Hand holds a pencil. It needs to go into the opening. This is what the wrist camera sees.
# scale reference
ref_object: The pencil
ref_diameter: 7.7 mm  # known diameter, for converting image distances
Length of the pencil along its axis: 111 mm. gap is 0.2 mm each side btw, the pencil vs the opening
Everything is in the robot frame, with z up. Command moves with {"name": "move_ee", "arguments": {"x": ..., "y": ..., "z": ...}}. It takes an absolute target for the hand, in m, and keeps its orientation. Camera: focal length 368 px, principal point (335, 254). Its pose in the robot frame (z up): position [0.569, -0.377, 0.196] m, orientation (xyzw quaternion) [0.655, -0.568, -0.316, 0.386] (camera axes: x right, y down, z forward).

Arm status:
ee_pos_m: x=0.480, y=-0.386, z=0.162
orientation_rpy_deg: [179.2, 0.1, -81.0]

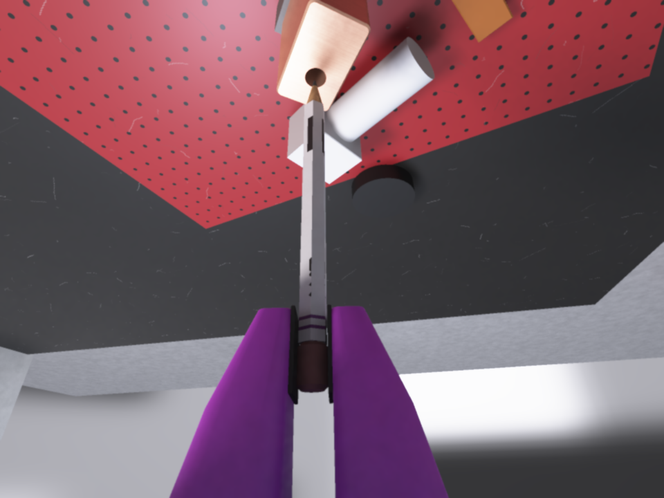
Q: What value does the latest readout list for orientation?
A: [179.2, 0.1, -81.0]
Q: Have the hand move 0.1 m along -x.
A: {"name": "move_ee", "arguments": {"x": 0.380, "y": -0.386, "z": 0.162}}
